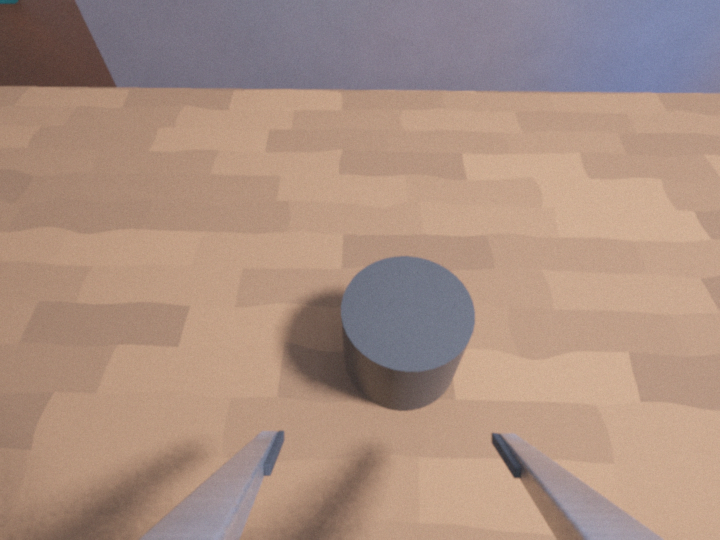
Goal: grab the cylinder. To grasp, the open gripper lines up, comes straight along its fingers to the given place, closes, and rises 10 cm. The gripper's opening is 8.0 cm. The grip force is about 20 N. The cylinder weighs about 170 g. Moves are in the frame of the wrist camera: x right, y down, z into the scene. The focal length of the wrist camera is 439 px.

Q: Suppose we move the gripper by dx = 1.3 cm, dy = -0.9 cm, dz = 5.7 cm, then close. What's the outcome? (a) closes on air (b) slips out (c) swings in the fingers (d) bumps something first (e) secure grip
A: b

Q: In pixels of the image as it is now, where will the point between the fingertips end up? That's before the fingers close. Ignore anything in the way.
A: [405, 378]

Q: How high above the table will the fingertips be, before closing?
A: 2.8 cm

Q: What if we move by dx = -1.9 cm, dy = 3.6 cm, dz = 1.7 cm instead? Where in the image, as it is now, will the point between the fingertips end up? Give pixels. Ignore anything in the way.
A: [340, 506]

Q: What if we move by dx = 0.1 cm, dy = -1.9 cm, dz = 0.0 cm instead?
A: [390, 386]

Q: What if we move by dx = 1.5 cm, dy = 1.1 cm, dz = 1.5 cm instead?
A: [422, 448]

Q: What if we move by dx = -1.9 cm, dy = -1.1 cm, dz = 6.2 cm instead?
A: [344, 371]
